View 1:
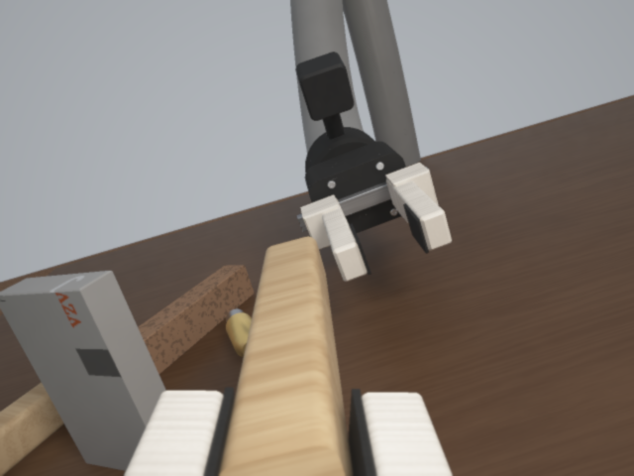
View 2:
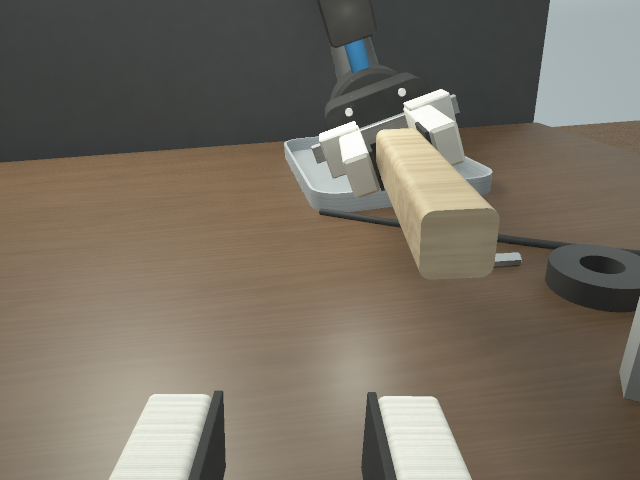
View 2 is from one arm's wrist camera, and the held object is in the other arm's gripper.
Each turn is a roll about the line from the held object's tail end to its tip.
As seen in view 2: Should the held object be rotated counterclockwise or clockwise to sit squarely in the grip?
Counterclockwise
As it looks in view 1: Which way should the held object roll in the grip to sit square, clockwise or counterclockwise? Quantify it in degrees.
Clockwise, 17.1 degrees
